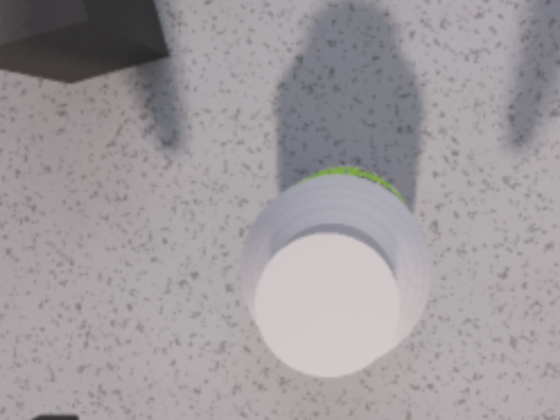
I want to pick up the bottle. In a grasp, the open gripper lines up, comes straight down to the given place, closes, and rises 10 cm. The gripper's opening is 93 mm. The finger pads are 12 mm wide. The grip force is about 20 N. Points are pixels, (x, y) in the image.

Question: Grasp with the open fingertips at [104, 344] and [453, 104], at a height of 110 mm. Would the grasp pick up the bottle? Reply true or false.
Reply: false
